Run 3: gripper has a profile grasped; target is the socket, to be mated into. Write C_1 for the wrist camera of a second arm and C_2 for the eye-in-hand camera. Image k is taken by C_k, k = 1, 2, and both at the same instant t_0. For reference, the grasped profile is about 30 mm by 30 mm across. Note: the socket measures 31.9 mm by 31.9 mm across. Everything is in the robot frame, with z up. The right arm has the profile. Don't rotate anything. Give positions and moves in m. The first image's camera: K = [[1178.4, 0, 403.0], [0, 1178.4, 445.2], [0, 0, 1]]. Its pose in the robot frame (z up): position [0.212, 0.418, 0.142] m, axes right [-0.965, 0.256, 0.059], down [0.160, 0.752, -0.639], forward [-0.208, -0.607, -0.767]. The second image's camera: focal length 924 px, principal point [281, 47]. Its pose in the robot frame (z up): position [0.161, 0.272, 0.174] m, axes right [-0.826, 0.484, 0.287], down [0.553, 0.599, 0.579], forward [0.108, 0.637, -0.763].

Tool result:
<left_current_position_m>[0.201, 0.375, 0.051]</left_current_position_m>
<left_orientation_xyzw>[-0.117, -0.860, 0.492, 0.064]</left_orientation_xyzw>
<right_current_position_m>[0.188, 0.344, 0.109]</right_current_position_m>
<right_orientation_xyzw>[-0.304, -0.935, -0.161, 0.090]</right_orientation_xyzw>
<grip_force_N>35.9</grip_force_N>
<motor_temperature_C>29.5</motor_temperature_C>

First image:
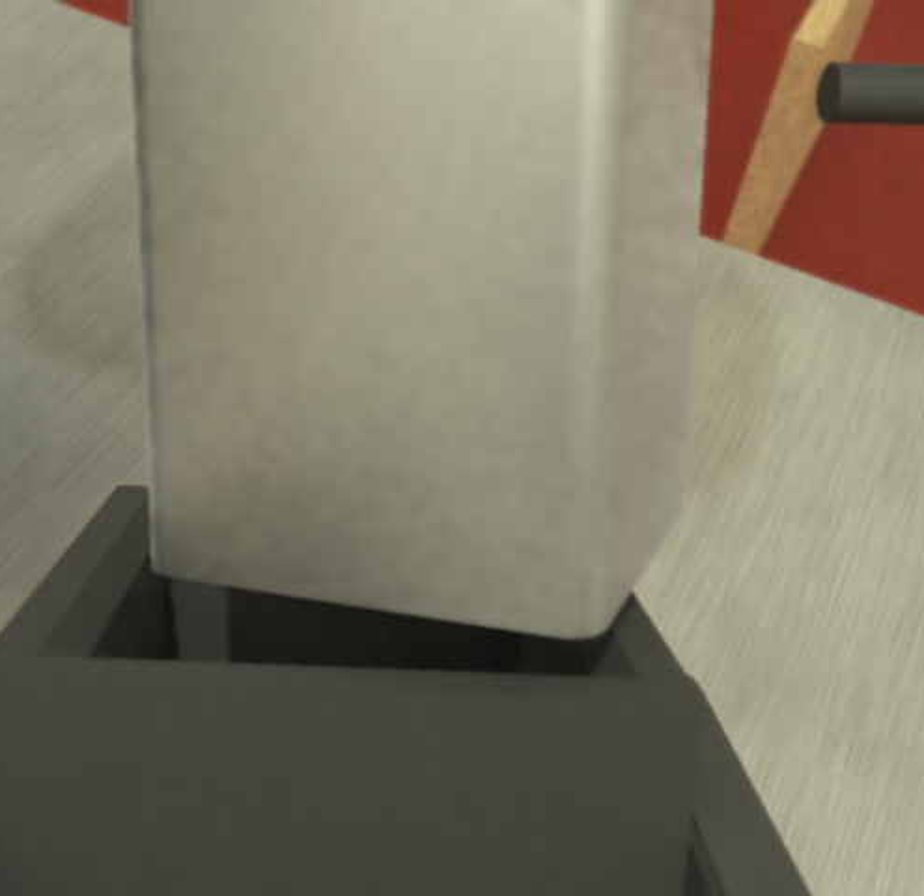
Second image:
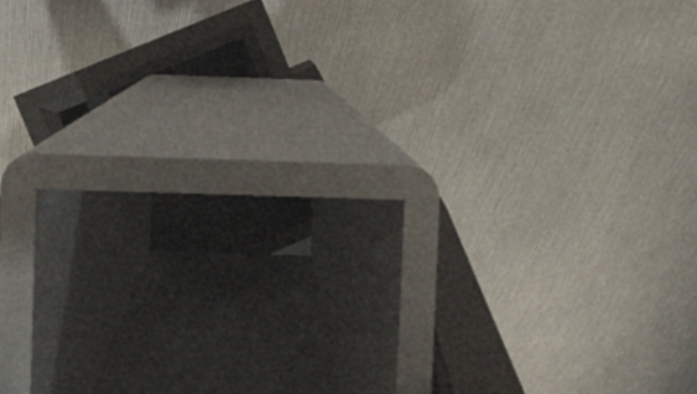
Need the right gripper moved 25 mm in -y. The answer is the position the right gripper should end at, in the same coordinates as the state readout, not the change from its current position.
[0.188, 0.319, 0.109]
